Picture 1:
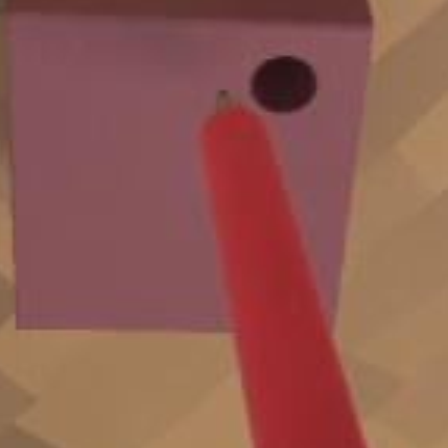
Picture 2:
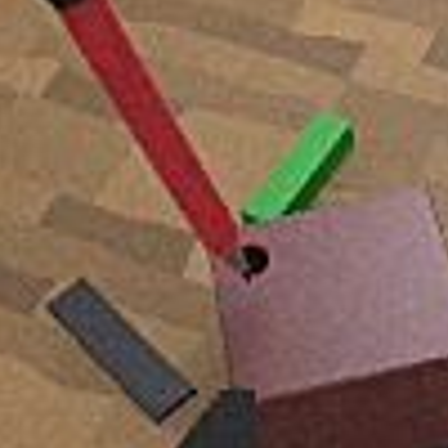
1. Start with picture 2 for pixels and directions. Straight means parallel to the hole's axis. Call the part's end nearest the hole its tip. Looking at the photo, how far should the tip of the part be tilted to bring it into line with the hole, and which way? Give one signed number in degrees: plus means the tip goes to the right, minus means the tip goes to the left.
-12°

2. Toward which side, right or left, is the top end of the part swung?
left

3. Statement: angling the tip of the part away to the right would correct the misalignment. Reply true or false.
false

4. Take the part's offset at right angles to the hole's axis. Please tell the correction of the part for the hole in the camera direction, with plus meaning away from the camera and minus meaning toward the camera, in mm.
+10 mm

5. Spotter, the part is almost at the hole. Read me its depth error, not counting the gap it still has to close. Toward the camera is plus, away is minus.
+10 mm

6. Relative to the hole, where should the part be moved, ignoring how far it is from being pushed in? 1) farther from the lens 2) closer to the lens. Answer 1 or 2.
1
